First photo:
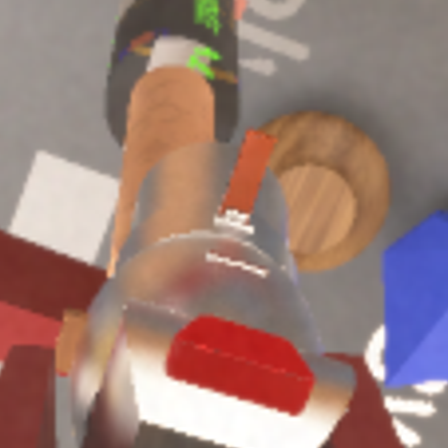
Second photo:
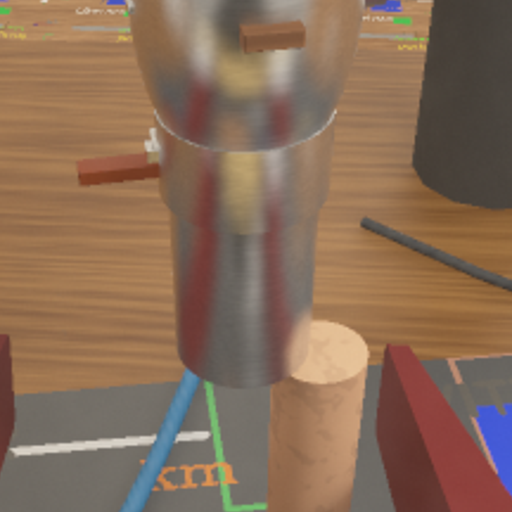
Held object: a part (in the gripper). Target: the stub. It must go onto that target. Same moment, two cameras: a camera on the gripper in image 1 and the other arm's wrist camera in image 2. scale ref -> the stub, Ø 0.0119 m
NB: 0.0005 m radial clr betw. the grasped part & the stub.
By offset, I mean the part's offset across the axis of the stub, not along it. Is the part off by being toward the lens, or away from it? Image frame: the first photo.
Toward the lens, 8.2 mm.
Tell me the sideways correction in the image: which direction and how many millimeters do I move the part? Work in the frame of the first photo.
Left, 5.1 mm
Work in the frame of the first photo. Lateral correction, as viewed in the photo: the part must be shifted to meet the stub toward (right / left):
Left
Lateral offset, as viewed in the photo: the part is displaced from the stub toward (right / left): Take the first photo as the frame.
Right
